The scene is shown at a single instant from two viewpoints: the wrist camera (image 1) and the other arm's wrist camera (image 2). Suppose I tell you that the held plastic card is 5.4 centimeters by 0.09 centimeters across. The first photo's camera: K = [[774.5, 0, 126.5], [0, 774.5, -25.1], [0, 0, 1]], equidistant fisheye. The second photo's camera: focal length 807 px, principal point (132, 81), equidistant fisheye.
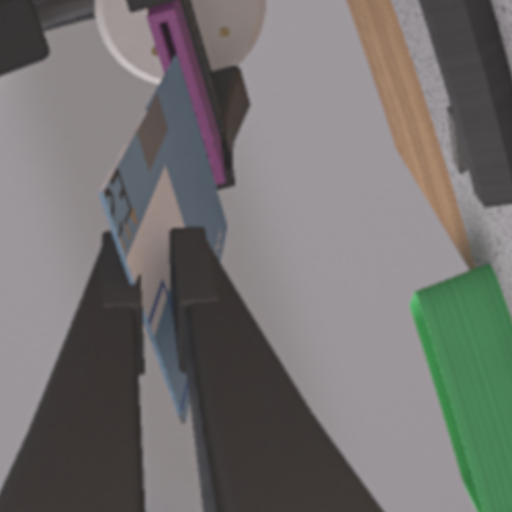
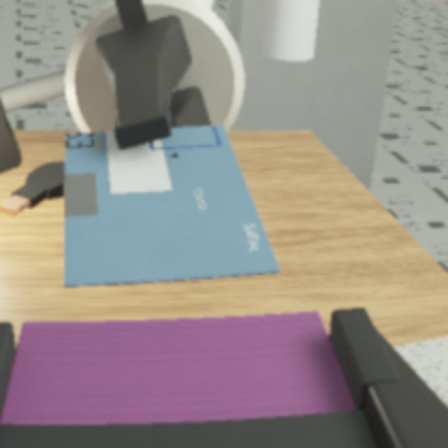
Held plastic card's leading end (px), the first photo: (202, 144)
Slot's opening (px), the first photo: (187, 103)
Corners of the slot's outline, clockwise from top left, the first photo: (159, 23), (167, 21), (214, 176), (206, 178)
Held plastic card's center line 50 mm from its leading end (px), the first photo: (175, 228)
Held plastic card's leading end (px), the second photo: (173, 280)
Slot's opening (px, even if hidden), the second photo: (171, 336)
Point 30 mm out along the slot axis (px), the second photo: (166, 270)
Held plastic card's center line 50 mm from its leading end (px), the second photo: (154, 182)
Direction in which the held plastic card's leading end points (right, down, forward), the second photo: [0.07, 0.38, -0.92]
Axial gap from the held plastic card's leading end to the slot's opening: 30.7 mm
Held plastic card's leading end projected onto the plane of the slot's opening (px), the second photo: (179, 349)
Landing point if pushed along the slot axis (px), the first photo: (199, 104)

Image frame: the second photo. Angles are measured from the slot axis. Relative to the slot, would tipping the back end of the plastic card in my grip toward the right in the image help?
Yes

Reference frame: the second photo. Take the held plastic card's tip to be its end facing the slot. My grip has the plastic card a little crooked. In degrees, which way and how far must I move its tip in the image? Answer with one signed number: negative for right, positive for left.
3.5°

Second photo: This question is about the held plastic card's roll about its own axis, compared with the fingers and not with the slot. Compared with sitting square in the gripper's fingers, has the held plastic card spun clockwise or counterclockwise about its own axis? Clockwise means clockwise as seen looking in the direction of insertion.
Counterclockwise

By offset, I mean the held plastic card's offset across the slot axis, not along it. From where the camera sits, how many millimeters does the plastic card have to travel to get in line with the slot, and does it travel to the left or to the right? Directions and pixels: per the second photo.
1.4 mm, to the left

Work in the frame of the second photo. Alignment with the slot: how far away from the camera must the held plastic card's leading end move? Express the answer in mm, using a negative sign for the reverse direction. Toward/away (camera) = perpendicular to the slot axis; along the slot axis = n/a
-3.5

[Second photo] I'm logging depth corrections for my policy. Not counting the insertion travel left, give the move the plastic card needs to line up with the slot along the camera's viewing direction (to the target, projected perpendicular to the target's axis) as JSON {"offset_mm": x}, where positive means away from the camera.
{"offset_mm": -3.5}

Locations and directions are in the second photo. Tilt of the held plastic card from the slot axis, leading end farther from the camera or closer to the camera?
Farther

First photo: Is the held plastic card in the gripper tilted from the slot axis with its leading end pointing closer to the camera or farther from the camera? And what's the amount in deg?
Farther, 2.1°

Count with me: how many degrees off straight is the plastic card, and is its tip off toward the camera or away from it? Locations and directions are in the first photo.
2.1 degrees, away from the camera.

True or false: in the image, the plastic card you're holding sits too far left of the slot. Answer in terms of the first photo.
False
